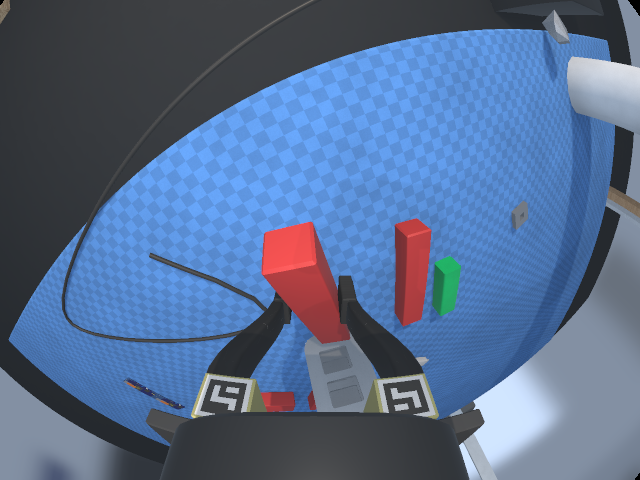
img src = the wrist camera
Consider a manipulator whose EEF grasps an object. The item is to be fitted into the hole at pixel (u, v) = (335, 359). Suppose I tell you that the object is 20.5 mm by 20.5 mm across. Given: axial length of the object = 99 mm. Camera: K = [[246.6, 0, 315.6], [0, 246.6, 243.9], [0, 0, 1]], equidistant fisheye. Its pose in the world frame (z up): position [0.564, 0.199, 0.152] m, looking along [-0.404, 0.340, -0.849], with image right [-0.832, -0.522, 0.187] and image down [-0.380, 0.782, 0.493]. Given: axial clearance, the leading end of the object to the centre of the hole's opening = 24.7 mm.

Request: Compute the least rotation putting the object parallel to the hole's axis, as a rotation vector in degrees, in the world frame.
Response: [14, 12, -10]
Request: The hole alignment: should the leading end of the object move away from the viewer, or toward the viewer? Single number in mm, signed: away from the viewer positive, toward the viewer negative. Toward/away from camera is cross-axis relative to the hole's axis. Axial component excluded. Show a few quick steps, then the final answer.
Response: Tip at x=334, y=328, hole at x=335, y=359
Gap along the axis ≈ 24.7 mm
Pushed straight in, it lands at x=337, y=347
Its miss has a component of 11.3 px away from the viewer
Scale that way ≈ 1.07 px/mm
Offset = 11.3 / 1.07 = 10.6 mm
So: -10.6
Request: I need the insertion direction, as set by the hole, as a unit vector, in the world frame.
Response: [-0.65, 0.76, 0.00]
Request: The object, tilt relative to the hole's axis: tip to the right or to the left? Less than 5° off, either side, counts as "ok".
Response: Right
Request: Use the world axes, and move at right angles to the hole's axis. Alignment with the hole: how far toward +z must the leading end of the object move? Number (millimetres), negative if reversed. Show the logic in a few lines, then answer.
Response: Move to the right ≈ -3.2 mm, along [-0.75, -0.65, 0.10]
Move away from the viewer ≈ -10.6 mm, along [-0.08, -0.07, -0.99]
z: -3.2 × 0.1 + -10.6 × -0.99 = 10.2 mm
So: 10.2
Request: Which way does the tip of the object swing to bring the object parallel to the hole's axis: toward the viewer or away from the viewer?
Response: Toward
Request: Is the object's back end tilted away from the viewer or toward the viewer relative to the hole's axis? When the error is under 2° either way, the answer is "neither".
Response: Toward
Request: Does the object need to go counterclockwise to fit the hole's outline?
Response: Yes
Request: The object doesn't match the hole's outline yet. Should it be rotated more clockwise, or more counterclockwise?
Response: It should be rotated more counterclockwise.
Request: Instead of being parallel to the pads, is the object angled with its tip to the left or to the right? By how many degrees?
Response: 14° right
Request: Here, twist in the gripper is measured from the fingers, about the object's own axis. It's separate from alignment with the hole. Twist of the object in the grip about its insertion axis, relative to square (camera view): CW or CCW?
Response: CCW
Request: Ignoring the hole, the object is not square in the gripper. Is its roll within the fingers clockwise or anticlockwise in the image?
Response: Anticlockwise
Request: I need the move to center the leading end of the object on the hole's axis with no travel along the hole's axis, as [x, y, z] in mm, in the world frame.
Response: [3.2, 2.8, 10.2]
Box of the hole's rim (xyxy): [318, 345, 353, 374]
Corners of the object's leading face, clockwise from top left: x=320, y=319, x=345, y=314, x=348, y=338, x=323, y=342
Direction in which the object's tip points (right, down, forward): [0.24, 0.59, 0.77]
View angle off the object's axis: 20°
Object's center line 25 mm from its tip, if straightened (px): x=330, y=304
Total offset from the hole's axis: 11.0 mm
